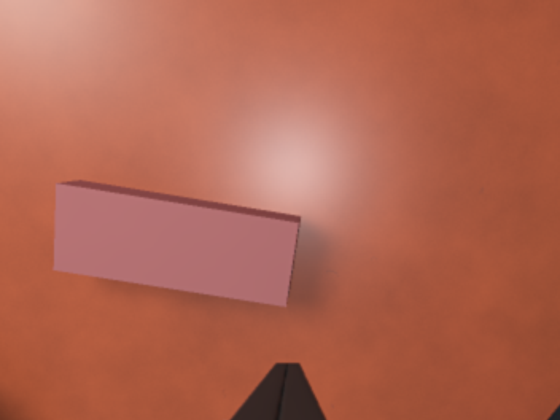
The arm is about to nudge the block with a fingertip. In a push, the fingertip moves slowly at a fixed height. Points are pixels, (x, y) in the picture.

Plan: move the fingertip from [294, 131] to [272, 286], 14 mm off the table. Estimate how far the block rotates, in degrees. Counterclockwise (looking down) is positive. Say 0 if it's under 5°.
-30
